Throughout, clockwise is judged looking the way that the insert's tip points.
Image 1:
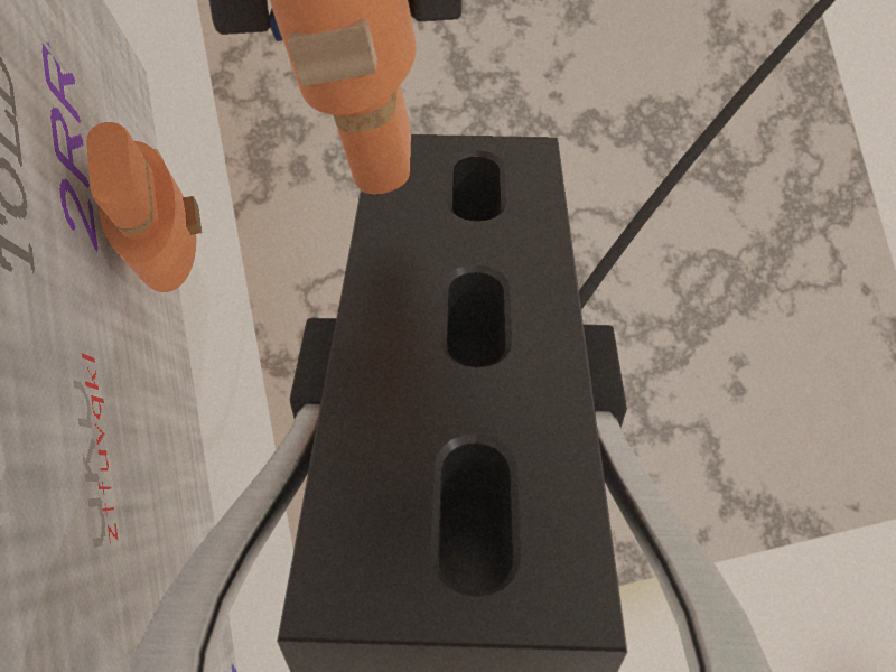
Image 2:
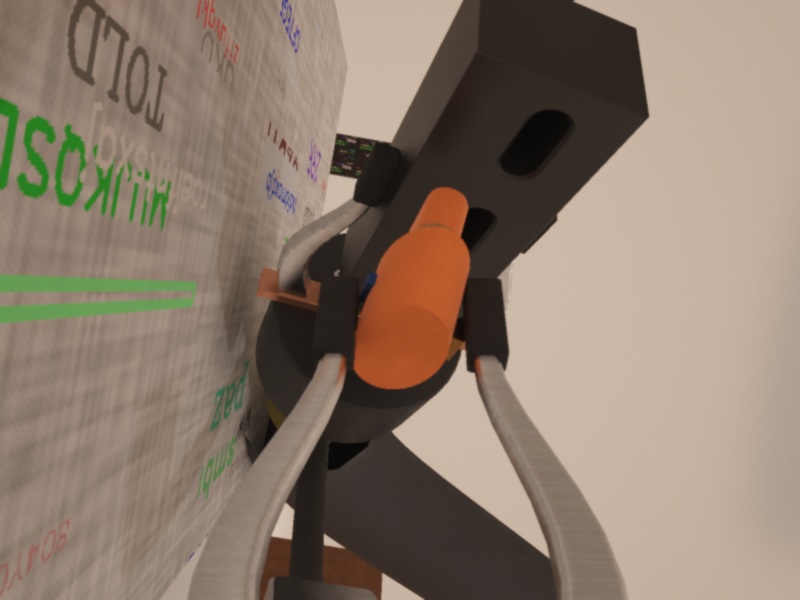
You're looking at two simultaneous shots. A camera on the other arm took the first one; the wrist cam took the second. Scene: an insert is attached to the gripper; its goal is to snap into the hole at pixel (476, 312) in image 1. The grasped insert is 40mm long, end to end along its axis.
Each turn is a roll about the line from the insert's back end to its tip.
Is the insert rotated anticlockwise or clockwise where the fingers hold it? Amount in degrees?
19° clockwise
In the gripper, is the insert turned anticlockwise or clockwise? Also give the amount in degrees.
19° clockwise
